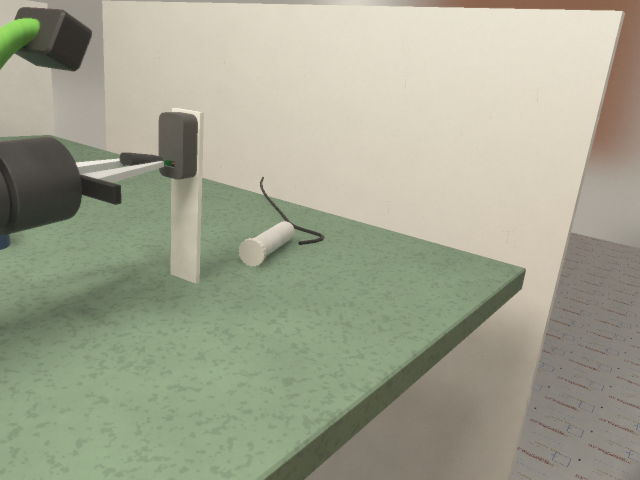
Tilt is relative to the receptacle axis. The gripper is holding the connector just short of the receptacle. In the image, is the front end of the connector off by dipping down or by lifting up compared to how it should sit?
down

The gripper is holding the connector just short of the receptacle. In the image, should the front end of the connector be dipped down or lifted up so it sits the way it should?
up

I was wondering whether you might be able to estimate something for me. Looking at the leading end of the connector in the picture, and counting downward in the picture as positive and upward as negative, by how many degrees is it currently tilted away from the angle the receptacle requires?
+9°
